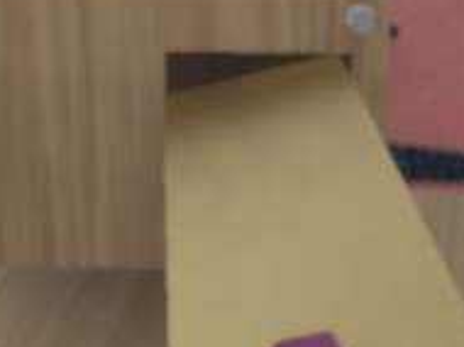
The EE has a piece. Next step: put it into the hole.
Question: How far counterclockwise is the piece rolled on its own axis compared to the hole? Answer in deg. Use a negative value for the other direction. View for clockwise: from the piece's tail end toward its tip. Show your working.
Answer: Across its tip, its midline runs from (188, 172) to (350, 132)
Matched to the hole, that would run from (186, 156) to (352, 148)
So it's rolled about 12° counterclockwise
=> 12
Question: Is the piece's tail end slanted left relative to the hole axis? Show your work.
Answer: Tip at (270, 152)
50 mm back along its center line: (304, 292)
If it were straight, that would be at (249, 291)
The difference has a component of 55.0 px right
At about 6.78 px/mm, that's 55.0 / 6.78 = 8.1 mm
Its tail end leans asin(8.1 / 50) = 9° that way, so its tip points left
=> No
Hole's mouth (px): (258, 139)
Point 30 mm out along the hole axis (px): (245, 209)
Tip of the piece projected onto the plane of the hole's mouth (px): (271, 142)
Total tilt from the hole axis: 9°
